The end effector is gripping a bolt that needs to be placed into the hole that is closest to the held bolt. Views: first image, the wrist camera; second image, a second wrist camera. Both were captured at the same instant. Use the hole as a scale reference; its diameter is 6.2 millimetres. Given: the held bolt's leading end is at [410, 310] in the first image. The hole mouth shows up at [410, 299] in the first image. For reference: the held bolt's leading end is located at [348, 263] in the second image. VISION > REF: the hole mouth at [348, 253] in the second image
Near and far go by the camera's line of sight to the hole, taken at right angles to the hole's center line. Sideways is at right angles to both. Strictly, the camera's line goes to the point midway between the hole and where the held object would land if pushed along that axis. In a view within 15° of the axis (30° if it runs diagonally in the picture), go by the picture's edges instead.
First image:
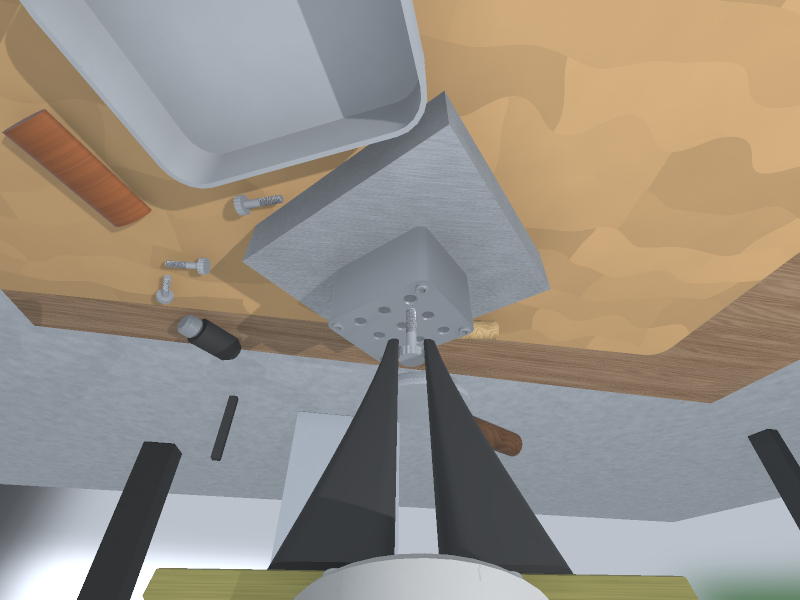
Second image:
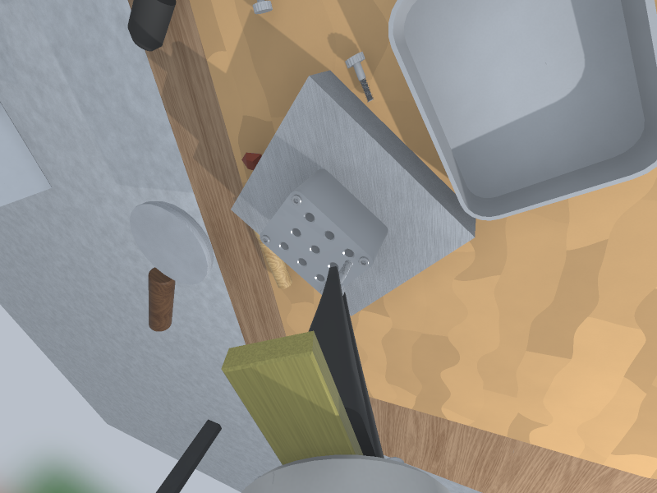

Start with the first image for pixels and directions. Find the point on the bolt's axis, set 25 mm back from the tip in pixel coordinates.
[411, 355]
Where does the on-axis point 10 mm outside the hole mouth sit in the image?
[410, 315]
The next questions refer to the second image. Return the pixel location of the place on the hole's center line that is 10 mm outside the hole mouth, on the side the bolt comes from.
[343, 262]
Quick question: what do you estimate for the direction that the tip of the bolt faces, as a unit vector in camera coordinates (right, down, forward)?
[0.38, -0.54, 0.75]
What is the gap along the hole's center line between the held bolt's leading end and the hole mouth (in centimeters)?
1.01 cm
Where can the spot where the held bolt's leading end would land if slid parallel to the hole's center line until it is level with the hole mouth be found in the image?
[354, 253]
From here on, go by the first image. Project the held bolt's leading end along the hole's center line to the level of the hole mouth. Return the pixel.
[410, 294]
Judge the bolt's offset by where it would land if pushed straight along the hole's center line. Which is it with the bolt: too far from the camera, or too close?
Too close to the camera, 3.8 mm.
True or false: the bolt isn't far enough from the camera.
True
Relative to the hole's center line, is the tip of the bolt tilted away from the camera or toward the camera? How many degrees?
0.0°
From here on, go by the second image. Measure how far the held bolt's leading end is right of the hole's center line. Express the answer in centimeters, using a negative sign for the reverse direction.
0.30
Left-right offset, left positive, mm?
-3.0 mm
